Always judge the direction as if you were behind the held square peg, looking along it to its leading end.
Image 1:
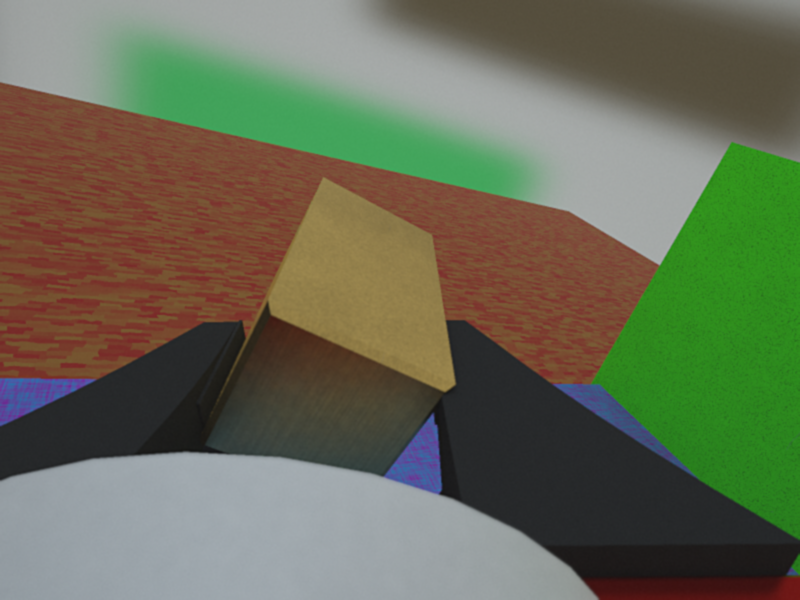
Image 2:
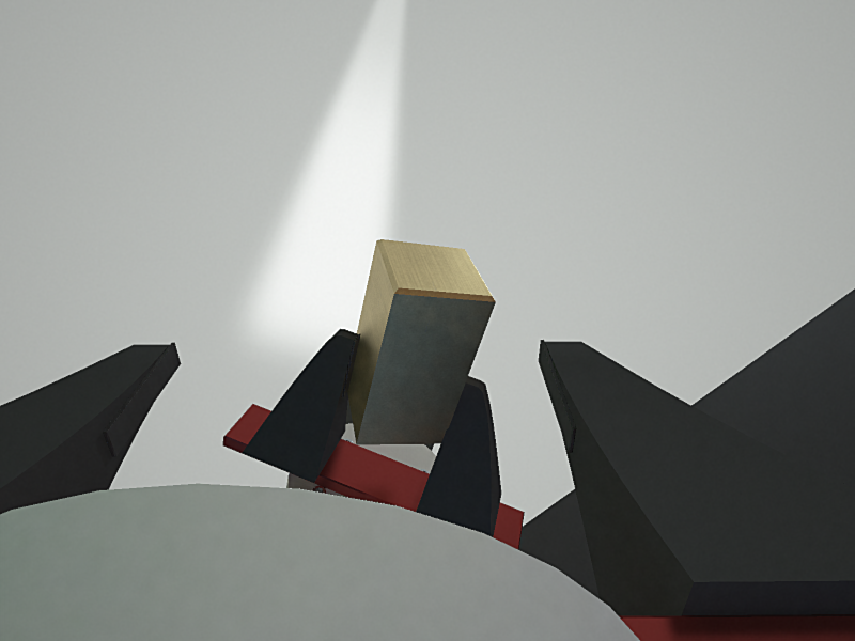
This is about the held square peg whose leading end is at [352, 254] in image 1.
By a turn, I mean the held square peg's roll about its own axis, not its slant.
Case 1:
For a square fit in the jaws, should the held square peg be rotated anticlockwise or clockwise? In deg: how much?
30° anticlockwise
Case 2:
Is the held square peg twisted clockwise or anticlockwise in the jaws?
Clockwise
